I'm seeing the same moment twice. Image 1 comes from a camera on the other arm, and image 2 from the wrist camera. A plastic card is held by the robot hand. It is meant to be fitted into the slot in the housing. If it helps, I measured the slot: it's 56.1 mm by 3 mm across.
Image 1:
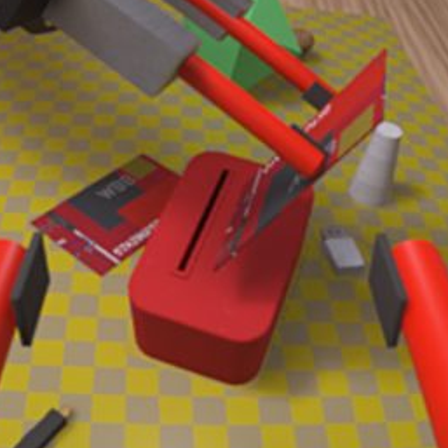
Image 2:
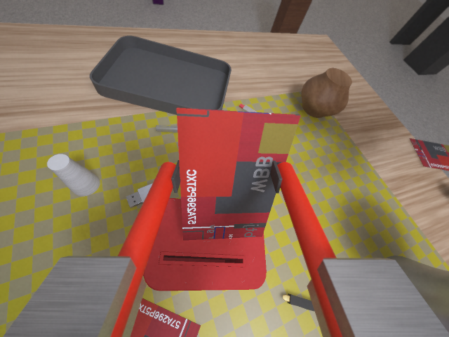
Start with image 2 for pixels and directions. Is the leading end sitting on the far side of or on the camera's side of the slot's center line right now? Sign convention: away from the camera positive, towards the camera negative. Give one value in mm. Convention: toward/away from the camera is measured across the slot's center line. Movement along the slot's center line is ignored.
+11.2

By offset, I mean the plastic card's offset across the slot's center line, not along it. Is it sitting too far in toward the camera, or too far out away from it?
Too far out away from it

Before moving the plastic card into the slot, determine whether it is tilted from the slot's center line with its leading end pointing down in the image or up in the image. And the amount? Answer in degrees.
down, 32°

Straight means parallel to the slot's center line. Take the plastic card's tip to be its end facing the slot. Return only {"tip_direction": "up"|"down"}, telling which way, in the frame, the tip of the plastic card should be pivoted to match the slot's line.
{"tip_direction": "up"}

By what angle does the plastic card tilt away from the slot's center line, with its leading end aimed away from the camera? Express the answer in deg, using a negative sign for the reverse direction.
+9

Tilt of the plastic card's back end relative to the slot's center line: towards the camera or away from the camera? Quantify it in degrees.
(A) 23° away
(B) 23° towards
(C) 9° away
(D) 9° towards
D

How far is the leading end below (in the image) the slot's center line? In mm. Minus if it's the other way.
-10.7

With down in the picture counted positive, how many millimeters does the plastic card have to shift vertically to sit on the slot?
10.7 mm

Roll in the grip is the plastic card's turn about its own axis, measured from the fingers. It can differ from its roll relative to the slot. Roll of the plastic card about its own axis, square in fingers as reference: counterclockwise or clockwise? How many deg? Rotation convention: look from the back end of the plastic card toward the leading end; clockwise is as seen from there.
counterclockwise, 7°

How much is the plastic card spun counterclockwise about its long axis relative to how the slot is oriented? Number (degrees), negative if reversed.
+1
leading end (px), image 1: (229, 226)
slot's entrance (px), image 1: (204, 217)
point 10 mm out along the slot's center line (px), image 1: (205, 202)
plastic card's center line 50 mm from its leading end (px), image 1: (313, 147)
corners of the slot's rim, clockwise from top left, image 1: (223, 168), (230, 170), (183, 272), (176, 269)
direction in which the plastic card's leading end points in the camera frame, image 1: [-0.55, 0.51, 0.65]
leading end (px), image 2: (223, 238)
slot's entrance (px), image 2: (206, 259)
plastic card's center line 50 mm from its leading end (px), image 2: (232, 179)
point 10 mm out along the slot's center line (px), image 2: (210, 259)
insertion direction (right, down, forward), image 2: [-0.37, 0.43, 0.82]
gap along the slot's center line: 10.7 mm
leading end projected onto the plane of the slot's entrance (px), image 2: (218, 239)
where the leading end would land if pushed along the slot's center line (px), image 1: (228, 241)
